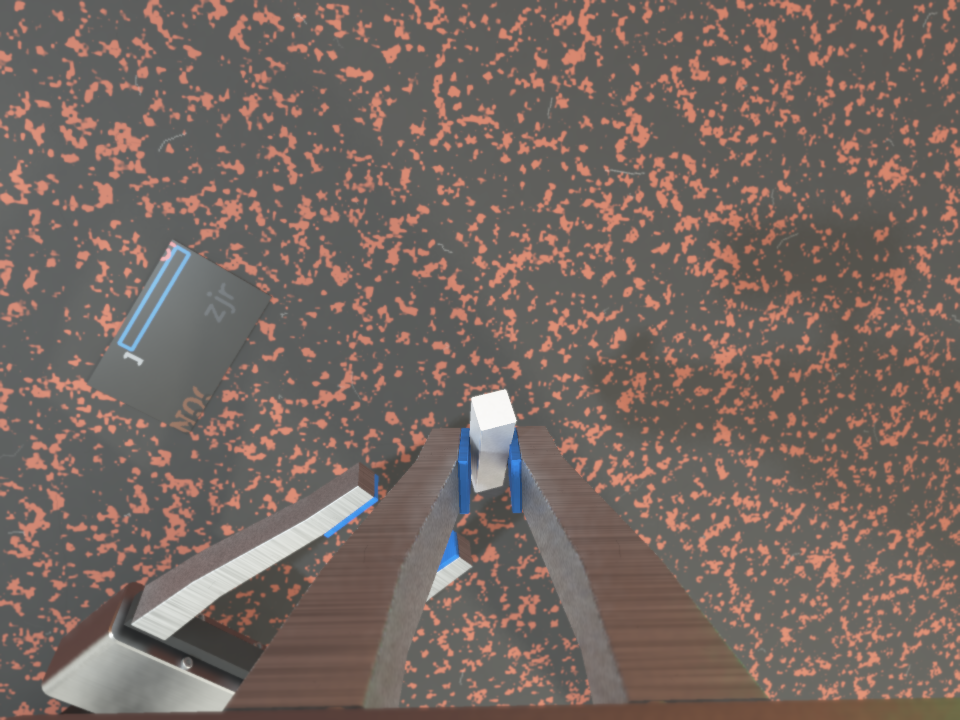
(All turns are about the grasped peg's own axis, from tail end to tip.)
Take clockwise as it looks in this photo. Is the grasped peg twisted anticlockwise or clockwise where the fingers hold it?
anticlockwise
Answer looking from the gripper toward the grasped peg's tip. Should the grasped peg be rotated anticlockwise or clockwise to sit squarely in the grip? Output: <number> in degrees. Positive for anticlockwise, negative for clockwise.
-15
